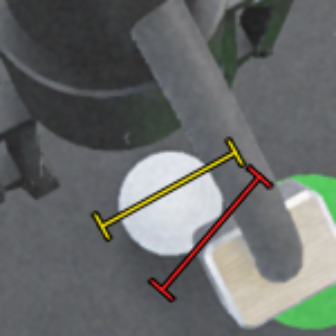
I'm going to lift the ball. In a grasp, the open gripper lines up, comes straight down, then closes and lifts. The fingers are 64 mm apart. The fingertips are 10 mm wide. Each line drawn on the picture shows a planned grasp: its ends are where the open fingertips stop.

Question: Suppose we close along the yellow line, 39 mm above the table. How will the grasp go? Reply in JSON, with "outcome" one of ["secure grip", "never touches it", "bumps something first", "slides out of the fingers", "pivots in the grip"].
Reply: {"outcome": "slides out of the fingers"}
